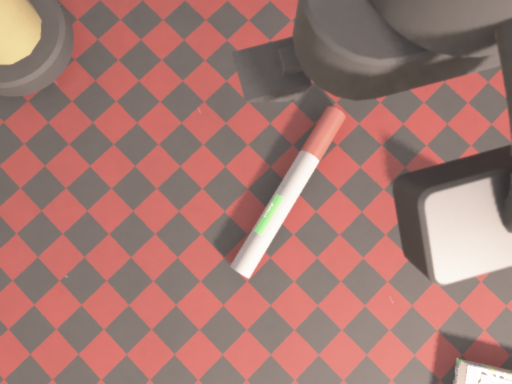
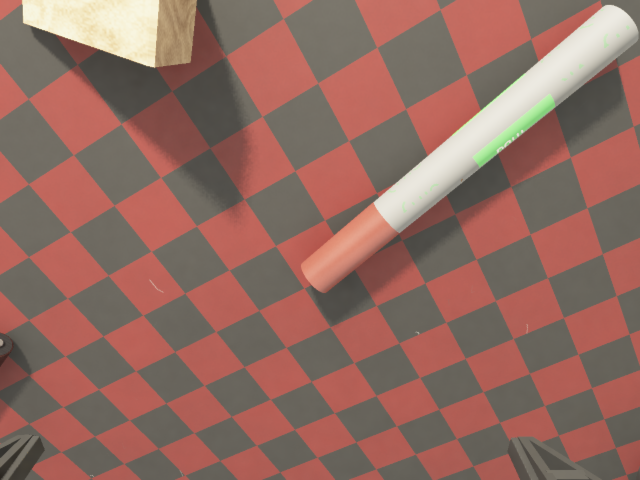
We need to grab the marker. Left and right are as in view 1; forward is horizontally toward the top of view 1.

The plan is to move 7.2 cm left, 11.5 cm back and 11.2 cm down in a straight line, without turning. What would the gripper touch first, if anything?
The table
